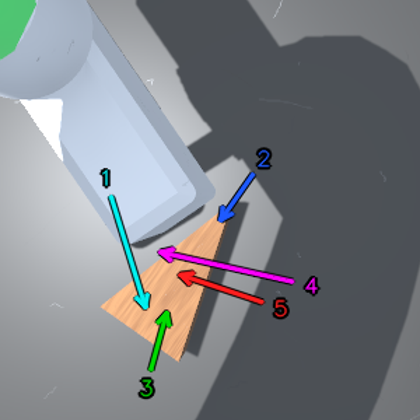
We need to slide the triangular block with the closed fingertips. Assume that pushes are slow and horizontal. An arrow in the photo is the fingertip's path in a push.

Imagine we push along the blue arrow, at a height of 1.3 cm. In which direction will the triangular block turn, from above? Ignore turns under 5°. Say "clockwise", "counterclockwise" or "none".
none
